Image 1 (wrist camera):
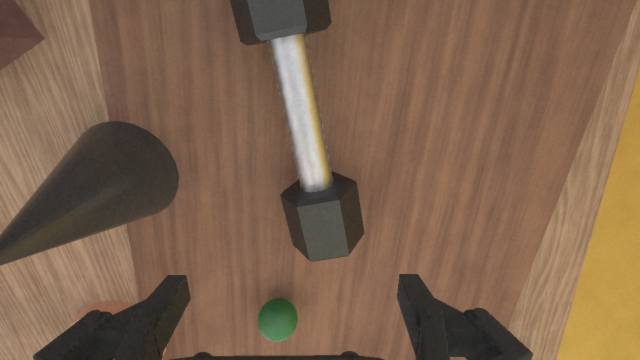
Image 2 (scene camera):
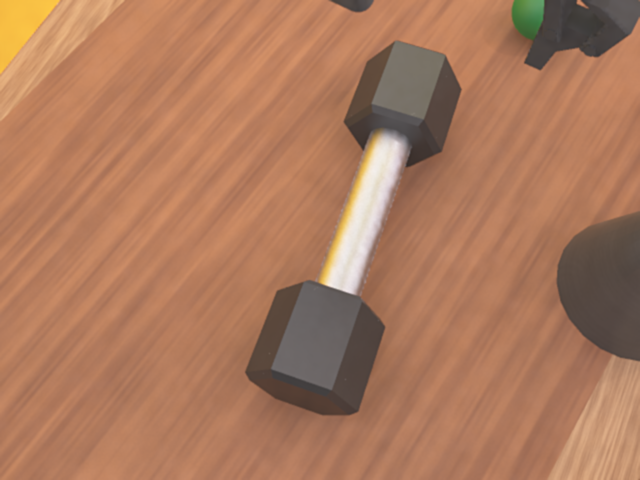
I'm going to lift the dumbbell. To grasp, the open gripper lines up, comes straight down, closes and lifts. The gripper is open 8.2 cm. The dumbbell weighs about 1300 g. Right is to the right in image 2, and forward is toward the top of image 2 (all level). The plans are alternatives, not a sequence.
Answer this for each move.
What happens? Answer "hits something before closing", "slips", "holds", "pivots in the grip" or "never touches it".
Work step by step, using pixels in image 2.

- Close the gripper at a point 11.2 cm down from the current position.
Open fingertips: [335, 120] and [469, 186]
Their height above the table: 2.8 cm
Way in: clear.
The fingers overlap it by 2.1 cm from their tips.
They meet a corner or a slope.
That's too steep for friction to hold.
Answer: slips

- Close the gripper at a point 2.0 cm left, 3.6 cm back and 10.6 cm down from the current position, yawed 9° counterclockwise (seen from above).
Open fingertips: [293, 181] and [444, 233]
Their height above the table: 3.4 cm
Way in: clear.
The fingers overlap it by 0.3 cm from their tips.
They meet a corner or a slope.
That's too steep for friction to hold.
Answer: slips

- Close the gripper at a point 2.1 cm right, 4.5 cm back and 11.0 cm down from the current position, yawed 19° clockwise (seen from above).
Open fingertips: [391, 173] and [504, 282]
Their height above the table: 3.0 cm
Way in: a finger hits the dumbbell at [379, 168].
Answer: hits something before closing

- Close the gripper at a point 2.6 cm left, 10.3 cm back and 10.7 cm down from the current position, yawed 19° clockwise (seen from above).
Open fingertips: [300, 272] and [417, 396]
Their height above the table: 3.3 cm
Way in: clear.
The fingers overlap it by 1.6 cm from their tips.
They meet a corner or a slope.
That's too steep for friction to hold.
Answer: slips

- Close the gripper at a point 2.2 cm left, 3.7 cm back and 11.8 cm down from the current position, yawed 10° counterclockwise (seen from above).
Open fingertips: [288, 194] and [435, 243]
Their height above the table: 2.2 cm
Way in: clear.
The fingers overlap it by 1.5 cm from their tips.
Width at the pads: 2.3 cm
Once gripped, the pads press on it head-on.
Weight: about 1300 g
Center of mass: [363, 218], 0.1 cm horizontally from the middle of where it's gripped
The pads can hold that.
Answer: holds
